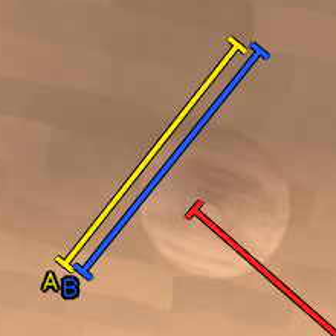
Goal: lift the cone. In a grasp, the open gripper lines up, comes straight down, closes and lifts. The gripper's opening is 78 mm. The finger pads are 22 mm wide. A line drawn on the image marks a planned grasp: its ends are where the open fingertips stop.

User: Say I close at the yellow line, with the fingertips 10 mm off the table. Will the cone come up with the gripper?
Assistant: No
